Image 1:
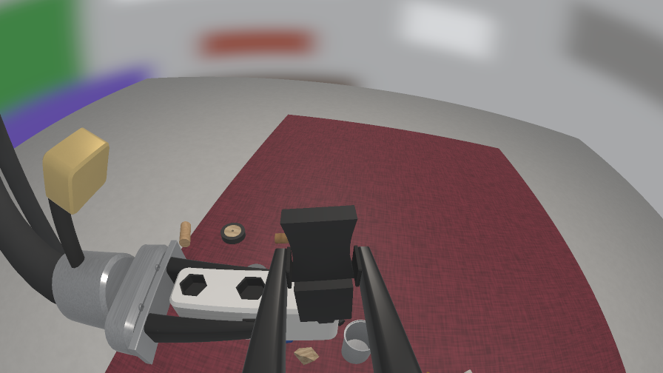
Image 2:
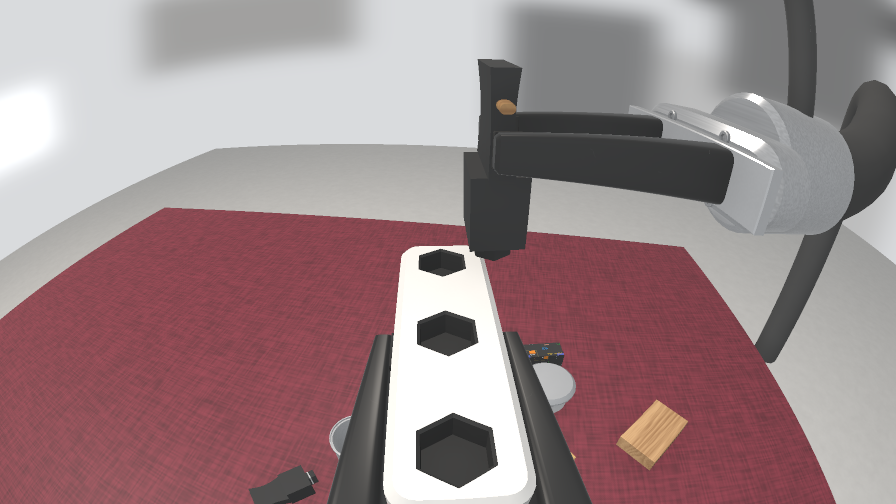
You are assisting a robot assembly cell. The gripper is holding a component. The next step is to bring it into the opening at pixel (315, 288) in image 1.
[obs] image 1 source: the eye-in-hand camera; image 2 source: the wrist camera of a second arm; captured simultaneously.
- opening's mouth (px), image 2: (441, 261)
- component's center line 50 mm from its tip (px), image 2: (496, 117)
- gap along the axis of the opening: 1.8 mm
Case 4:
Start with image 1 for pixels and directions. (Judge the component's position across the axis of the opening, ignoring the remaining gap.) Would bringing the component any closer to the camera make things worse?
Yes
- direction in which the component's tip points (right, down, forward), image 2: [0.02, 0.83, 0.55]
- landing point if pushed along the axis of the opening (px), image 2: (490, 254)
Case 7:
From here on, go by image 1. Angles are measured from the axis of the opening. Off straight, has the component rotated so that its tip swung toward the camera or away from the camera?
Toward the camera
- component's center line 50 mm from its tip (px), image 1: (320, 248)
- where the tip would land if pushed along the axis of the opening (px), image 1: (325, 315)
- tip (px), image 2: (491, 250)
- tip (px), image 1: (325, 313)
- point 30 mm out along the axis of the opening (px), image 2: (442, 183)
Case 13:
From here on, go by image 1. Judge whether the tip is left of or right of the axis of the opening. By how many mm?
right, 5.9 mm
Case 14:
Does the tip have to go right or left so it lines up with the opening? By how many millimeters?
left, 5.9 mm
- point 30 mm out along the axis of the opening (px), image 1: (315, 253)
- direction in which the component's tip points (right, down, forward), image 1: [0.02, 0.85, 0.53]
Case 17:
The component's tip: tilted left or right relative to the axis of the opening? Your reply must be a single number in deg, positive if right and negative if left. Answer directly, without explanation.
3.5
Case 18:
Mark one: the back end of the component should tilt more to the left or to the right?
right
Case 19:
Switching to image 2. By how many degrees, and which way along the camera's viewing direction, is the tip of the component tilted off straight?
3.6° away from the camera
